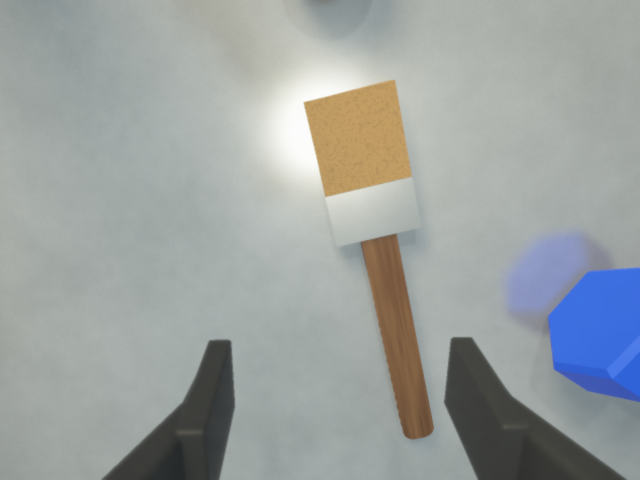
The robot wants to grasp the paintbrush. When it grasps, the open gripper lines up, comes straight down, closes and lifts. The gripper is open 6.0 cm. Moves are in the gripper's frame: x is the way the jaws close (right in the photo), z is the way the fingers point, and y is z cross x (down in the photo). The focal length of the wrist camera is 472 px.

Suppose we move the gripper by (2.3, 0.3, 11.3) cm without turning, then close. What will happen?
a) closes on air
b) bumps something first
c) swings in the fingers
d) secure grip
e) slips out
d
